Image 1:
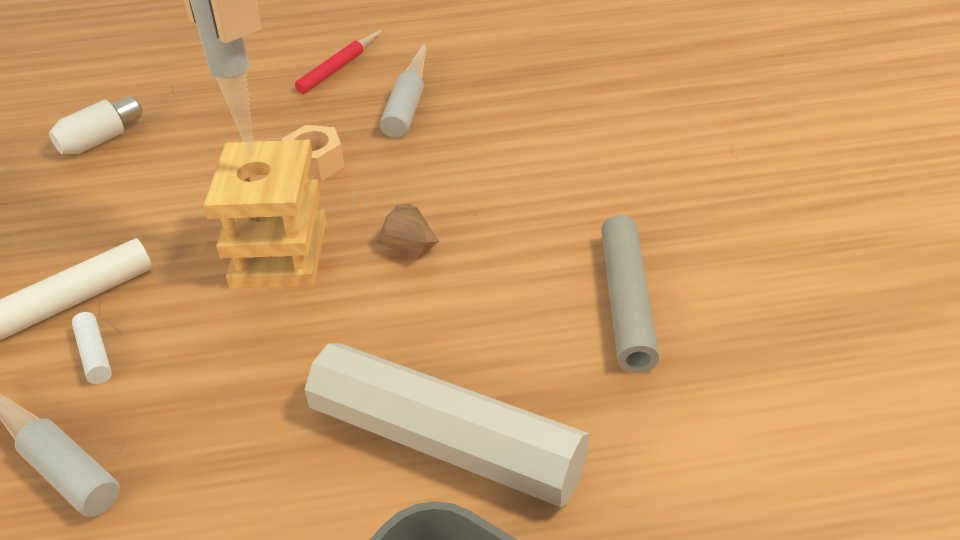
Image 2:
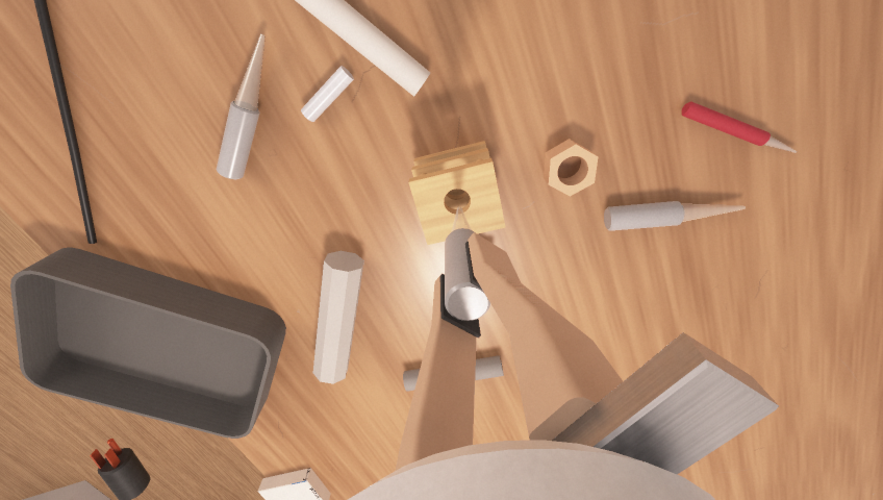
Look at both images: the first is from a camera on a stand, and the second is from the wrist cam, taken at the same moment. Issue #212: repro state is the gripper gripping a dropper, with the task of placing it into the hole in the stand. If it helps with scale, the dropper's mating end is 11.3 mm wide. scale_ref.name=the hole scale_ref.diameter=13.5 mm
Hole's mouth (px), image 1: (253, 171)
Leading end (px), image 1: (251, 153)
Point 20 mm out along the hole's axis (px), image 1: (242, 129)
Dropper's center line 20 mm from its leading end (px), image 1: (240, 110)
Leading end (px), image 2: (459, 208)
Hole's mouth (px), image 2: (457, 201)
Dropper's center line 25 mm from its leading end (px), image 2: (461, 230)
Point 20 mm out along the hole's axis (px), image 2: (458, 217)
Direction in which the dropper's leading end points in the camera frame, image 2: [0.02, -0.47, 0.88]
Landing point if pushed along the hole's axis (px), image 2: (459, 202)
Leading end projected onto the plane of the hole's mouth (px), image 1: (255, 170)

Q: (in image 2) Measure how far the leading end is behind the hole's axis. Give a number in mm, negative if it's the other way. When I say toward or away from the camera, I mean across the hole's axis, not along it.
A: 0.7

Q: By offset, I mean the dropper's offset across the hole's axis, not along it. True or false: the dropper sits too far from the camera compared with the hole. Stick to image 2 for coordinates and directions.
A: True
